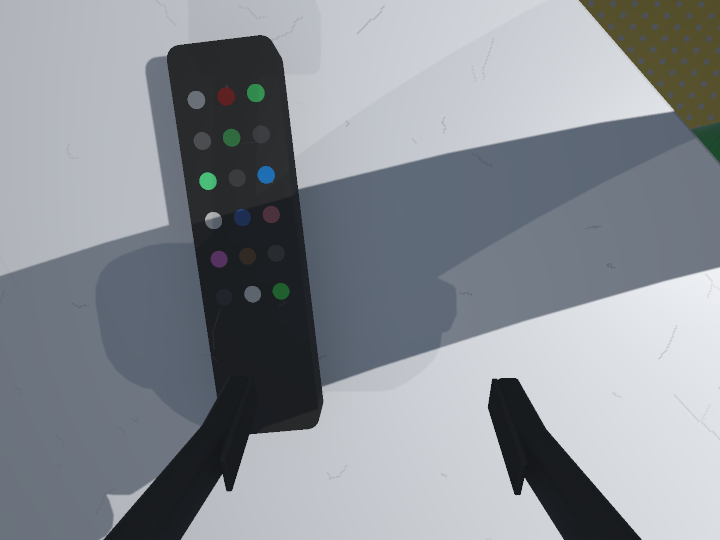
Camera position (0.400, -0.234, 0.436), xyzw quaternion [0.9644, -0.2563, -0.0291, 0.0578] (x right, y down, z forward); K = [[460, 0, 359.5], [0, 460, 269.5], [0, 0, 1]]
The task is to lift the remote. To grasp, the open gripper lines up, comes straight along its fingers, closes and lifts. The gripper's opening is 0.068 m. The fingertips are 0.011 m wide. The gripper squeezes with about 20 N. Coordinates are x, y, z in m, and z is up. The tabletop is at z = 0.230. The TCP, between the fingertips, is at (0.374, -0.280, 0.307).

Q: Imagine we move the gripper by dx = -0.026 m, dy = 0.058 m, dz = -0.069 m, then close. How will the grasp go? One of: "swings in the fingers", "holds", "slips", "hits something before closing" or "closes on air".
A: holds

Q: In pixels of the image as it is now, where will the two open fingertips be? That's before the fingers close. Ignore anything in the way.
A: (176, 245) and (331, 245)

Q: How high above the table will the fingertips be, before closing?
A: 0.008 m

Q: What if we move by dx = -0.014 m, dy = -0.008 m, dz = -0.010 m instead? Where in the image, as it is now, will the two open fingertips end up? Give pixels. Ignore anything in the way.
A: (240, 419) and (454, 421)

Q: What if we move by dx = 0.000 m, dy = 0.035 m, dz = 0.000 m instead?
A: (193, 289) and (431, 289)

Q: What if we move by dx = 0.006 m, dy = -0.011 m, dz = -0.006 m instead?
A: (295, 405) and (518, 406)

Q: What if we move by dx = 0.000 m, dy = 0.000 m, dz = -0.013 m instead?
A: (266, 374) and (478, 376)

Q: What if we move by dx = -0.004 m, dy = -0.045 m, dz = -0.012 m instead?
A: (324, 497) and (533, 500)

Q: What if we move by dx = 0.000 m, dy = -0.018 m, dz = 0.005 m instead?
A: (285, 451) and (524, 453)
